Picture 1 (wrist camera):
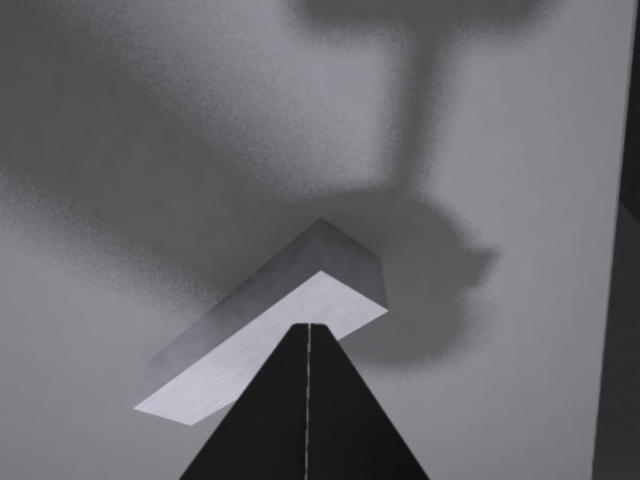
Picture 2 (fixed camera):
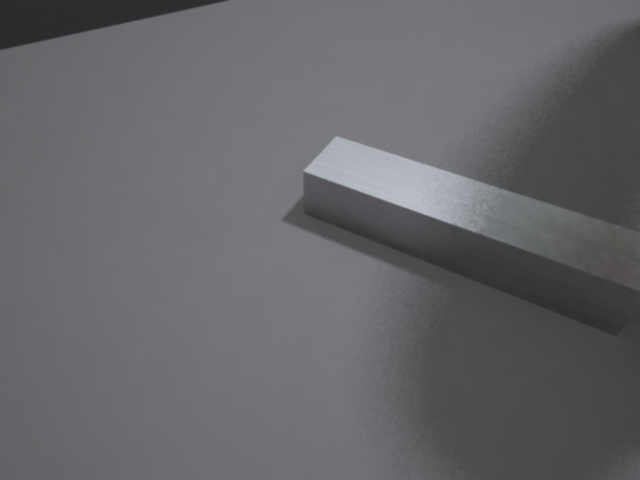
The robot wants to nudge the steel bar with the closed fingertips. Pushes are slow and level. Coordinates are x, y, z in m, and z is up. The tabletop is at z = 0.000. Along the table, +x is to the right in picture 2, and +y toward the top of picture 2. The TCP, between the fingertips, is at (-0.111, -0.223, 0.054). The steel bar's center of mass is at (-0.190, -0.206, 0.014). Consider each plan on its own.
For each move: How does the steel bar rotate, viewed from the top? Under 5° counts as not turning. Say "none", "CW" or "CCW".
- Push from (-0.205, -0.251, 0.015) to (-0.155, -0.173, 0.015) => CCW
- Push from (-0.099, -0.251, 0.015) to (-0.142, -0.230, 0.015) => none
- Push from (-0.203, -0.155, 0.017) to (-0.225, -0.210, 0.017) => CCW
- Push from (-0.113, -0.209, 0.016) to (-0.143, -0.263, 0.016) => CW
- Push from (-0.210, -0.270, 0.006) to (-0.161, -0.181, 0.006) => CCW
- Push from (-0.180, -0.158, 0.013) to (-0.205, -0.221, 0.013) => CCW
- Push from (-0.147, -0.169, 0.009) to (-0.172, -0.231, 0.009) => CW
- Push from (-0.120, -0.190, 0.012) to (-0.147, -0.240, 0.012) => CW
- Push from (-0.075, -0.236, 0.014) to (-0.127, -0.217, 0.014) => none
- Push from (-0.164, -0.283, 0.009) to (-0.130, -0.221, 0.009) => CCW
